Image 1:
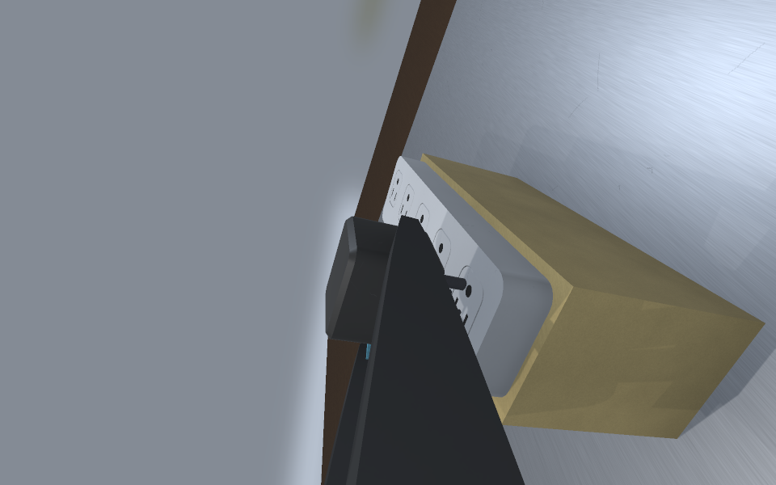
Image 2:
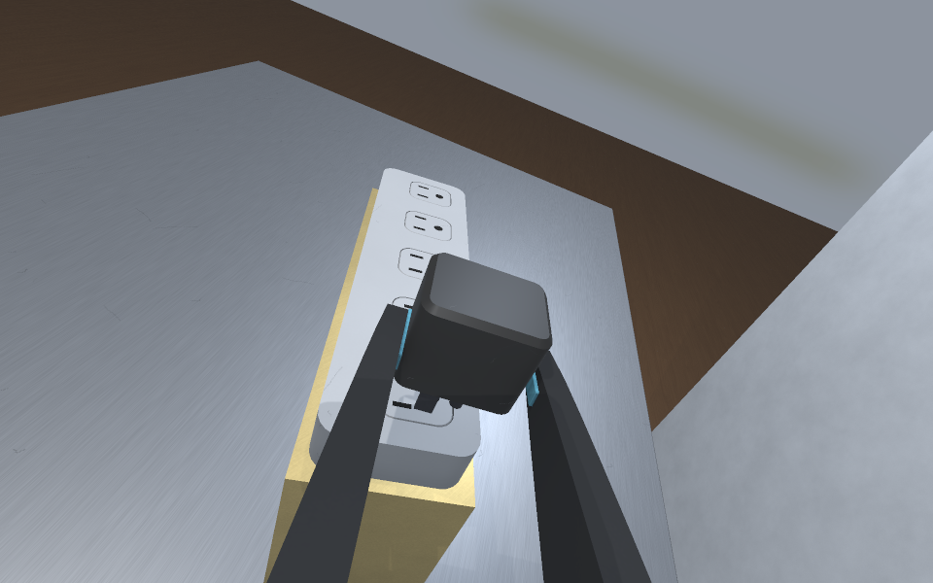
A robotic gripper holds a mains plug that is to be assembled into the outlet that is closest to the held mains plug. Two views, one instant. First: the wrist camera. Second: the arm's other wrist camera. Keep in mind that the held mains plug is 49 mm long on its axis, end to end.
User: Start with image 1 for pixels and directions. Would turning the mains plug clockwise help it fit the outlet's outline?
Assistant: No.
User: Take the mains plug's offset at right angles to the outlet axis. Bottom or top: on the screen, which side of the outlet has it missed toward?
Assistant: top
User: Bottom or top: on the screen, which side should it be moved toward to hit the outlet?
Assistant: bottom
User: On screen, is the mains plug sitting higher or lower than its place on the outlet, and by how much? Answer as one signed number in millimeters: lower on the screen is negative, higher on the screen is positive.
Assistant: +2 mm
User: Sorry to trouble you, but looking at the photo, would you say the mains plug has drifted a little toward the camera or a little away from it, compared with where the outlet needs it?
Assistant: toward
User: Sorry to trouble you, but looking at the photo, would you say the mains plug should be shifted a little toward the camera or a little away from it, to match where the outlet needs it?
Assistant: away
